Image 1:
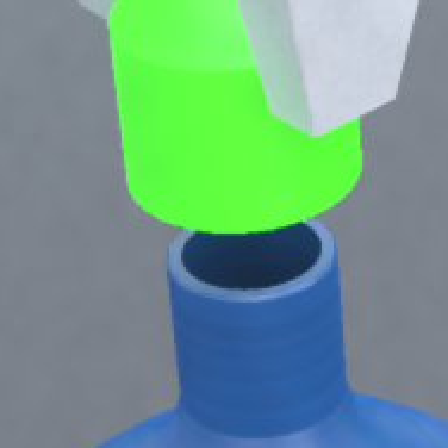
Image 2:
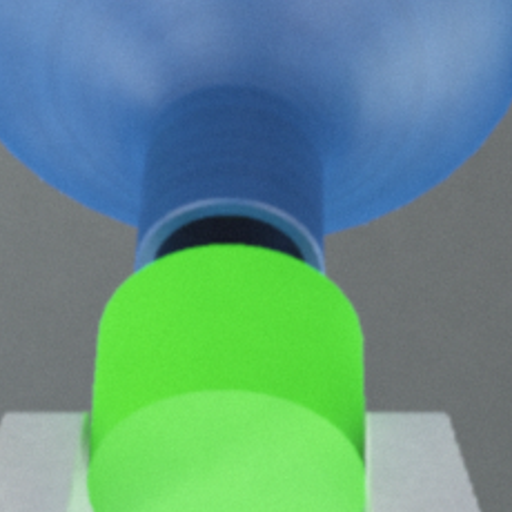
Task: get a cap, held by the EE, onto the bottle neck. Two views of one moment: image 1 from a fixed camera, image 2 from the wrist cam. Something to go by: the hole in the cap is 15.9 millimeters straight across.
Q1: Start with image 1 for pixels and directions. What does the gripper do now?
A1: It's lined up and straight, so guide it straight on.
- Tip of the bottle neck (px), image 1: [251, 250]
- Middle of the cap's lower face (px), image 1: [244, 172]
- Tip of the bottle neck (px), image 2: [229, 274]
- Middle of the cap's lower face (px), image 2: [230, 343]
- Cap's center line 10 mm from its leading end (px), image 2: [228, 442]
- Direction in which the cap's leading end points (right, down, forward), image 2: [-0.01, -0.74, 0.67]
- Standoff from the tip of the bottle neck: 7.3 mm
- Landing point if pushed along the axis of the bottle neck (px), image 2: [232, 276]
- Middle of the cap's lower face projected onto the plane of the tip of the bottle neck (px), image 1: [251, 249]
